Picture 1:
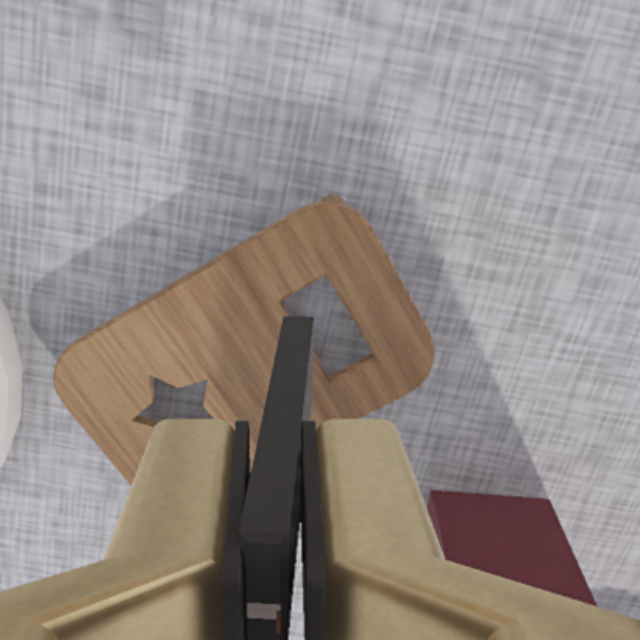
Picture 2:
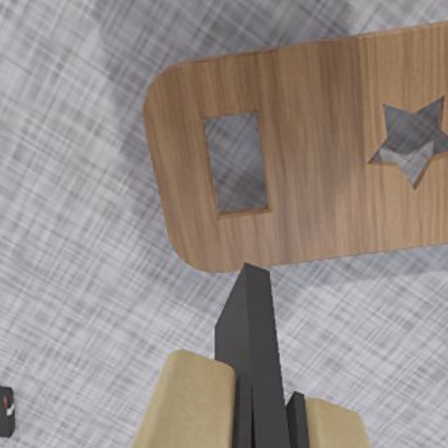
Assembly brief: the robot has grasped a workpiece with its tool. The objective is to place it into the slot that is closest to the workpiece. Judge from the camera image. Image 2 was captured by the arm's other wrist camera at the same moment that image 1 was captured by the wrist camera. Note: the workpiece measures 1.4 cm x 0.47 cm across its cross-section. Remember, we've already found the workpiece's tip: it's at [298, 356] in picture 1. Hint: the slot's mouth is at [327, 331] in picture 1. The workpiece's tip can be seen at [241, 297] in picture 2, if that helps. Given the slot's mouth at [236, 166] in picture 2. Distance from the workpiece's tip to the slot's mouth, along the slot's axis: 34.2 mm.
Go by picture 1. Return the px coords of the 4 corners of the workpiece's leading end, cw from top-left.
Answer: [288, 318], [309, 319], [307, 393], [287, 392]

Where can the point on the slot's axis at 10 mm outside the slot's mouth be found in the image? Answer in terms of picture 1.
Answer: [329, 352]

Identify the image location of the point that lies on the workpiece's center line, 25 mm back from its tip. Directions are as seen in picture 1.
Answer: [287, 434]

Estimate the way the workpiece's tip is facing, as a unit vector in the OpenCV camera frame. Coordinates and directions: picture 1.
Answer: [0.08, -0.47, 0.88]

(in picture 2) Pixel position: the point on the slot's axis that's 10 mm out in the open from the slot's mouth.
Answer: [235, 183]

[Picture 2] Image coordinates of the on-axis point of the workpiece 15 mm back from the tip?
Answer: [243, 346]

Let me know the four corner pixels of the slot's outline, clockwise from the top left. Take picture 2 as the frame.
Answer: [202, 120], [256, 112], [269, 210], [219, 216]

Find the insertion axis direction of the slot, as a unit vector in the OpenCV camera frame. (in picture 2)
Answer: [-0.01, -0.56, 0.83]

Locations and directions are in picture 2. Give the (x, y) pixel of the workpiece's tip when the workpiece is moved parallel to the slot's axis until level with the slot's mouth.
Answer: [243, 222]

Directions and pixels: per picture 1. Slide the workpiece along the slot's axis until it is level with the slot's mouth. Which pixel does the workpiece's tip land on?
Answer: [298, 279]

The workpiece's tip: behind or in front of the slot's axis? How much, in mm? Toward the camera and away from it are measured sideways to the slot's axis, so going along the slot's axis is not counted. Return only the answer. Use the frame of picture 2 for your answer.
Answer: Behind, 12 mm

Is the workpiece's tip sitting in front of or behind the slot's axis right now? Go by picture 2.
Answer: Behind

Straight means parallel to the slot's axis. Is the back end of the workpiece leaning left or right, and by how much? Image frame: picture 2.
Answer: Right, 2°

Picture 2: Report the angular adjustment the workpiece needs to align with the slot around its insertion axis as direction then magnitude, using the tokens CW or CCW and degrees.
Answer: CCW 31

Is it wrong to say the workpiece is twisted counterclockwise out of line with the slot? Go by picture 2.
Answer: Yes

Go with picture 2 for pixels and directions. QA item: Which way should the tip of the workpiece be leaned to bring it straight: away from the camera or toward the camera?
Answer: The tip should be leaned 3° away from the camera.

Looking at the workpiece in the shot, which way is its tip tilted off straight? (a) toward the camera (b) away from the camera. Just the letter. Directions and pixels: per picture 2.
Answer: a

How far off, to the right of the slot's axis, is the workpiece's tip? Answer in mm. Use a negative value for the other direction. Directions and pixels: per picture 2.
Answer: 2
